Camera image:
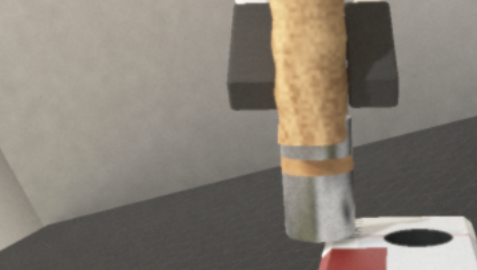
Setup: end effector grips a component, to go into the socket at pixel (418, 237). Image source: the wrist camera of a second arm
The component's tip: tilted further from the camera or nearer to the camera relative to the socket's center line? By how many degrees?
0°
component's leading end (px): (320, 233)
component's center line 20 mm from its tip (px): (315, 134)
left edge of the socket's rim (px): (383, 238)
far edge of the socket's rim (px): (416, 228)
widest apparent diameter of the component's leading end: 66 px
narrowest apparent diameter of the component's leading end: 17 px
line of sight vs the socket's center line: 75°
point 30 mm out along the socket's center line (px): (417, 86)
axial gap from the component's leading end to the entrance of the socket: 0.13 cm
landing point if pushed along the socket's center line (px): (321, 239)
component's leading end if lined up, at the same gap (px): (418, 231)
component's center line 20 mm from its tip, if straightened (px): (315, 134)
